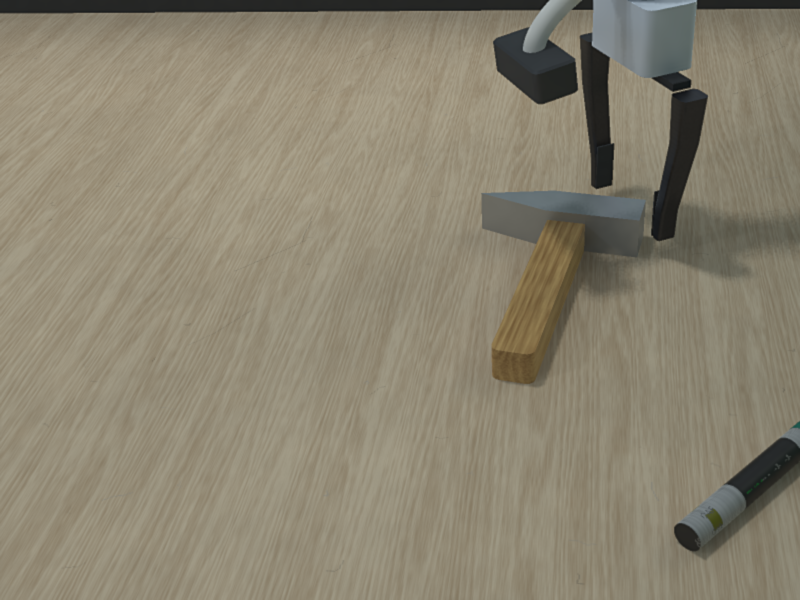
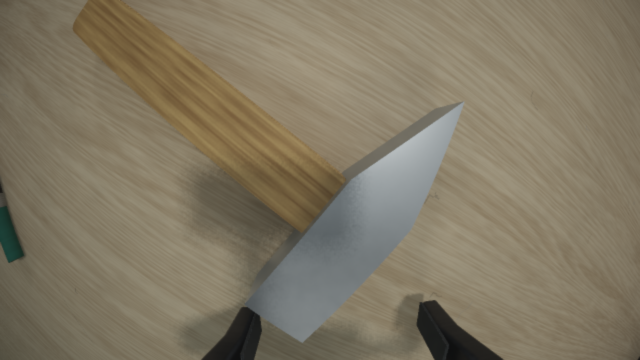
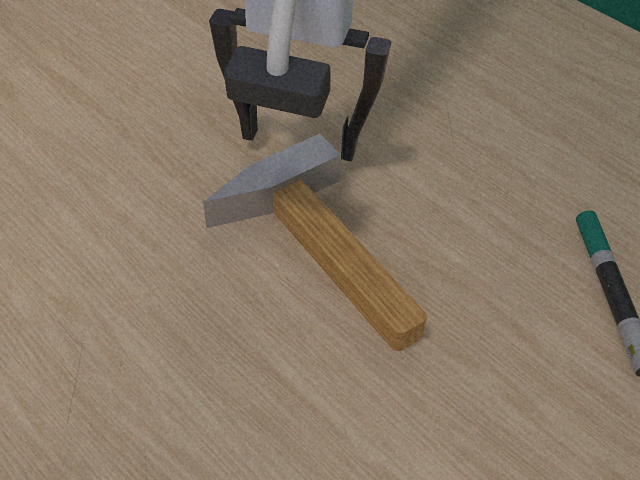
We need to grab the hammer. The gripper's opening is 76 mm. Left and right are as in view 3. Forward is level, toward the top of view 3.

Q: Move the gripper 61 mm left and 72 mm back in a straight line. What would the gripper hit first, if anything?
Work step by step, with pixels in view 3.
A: Path of the gripper's tip: (298, 144) to (218, 206)
Height above the table: 14 mm to 14 mm
After 9 mm, a finger hits the hammer at (335, 150).
Answer: The hammer
